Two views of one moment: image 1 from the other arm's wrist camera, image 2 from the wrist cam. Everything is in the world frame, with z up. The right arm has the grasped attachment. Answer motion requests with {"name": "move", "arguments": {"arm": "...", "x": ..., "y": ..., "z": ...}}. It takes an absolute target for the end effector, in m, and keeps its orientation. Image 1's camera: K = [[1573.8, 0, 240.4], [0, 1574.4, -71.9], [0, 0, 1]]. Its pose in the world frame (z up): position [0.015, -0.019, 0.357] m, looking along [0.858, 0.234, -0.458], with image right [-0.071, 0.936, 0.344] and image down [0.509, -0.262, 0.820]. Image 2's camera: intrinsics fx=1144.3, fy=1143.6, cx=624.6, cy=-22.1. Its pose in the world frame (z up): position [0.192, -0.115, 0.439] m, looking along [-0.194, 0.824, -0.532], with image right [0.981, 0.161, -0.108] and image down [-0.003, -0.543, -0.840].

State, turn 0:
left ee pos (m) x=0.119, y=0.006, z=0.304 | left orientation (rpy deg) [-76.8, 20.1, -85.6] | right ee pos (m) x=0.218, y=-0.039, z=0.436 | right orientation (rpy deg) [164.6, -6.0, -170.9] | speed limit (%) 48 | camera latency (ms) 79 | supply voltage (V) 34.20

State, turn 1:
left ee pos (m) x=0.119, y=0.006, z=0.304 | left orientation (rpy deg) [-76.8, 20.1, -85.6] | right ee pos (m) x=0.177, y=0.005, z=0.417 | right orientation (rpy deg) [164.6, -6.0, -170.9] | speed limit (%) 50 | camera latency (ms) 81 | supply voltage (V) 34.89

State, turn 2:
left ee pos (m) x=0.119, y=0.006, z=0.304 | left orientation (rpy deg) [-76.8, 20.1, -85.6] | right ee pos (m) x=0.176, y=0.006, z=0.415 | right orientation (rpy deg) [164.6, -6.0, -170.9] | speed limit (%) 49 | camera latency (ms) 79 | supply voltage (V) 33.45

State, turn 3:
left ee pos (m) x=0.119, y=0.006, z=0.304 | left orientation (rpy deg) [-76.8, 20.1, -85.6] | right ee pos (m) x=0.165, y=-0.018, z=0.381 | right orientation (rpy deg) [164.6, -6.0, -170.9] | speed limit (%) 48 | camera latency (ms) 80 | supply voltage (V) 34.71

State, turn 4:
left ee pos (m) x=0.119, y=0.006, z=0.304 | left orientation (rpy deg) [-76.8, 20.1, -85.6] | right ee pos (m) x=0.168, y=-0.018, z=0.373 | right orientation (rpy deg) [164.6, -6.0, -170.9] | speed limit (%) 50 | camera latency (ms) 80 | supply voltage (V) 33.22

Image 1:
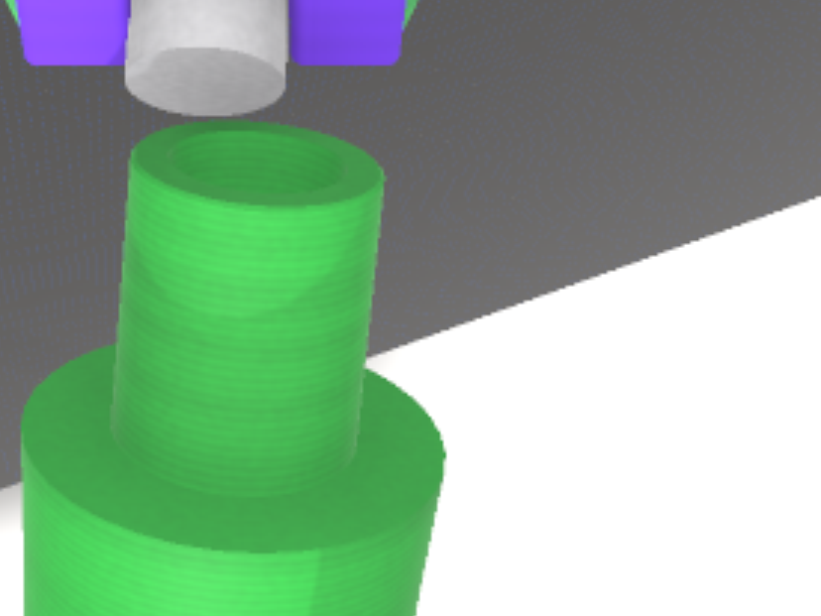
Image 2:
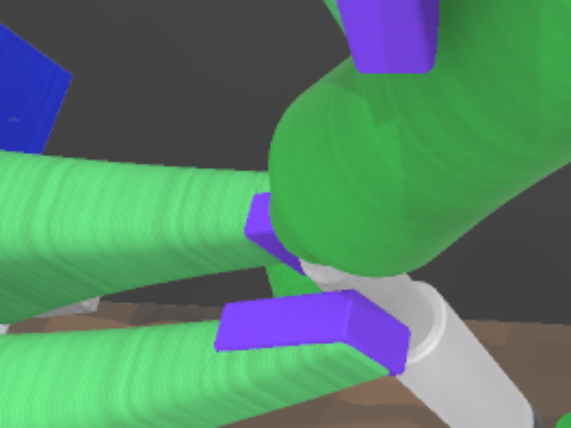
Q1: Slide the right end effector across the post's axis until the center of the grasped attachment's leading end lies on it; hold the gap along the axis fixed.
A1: {"name": "move", "arguments": {"arm": "right", "x": 0.168, "y": -0.022, "z": 0.372}}

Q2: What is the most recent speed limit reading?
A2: 50%
